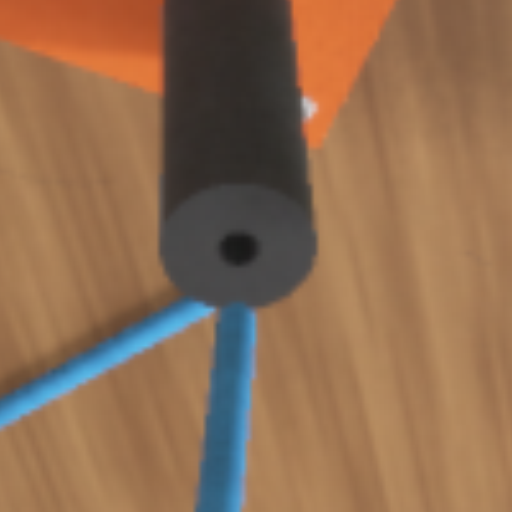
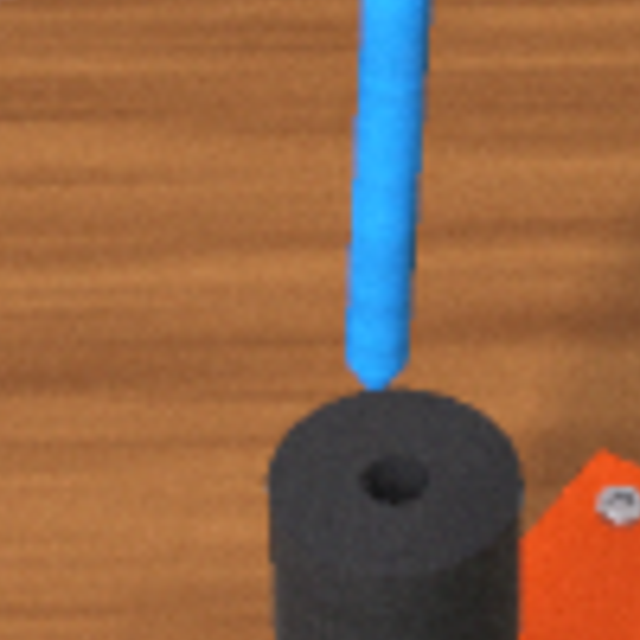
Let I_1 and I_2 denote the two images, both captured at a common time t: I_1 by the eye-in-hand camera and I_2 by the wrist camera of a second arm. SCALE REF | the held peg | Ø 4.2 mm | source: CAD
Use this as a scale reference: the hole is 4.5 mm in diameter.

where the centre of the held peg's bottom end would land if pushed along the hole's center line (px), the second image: x=376, y=473
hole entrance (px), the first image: x=238, y=249
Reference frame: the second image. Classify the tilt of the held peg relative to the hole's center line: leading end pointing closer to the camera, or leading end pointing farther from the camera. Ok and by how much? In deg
closer, 4.2°
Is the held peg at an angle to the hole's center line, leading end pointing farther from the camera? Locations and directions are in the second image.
no
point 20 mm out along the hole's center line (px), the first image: x=243, y=367
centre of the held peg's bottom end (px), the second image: x=375, y=385
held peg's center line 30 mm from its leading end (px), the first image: x=219, y=498
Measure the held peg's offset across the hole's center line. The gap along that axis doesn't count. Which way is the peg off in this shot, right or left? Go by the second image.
It's off to the left.
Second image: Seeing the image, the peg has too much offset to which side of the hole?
The left
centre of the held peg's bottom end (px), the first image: x=238, y=306
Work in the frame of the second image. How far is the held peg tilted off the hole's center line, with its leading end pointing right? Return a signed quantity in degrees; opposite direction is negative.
-3.2
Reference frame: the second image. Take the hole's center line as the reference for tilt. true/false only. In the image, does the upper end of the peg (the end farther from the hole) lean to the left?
false
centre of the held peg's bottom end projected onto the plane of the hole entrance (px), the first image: x=235, y=258
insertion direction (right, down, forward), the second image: [0.00, 0.73, 0.68]
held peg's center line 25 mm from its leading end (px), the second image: x=392, y=76
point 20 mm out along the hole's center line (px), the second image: x=392, y=262
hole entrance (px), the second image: x=395, y=479
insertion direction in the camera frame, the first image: [-0.08, -0.59, 0.80]
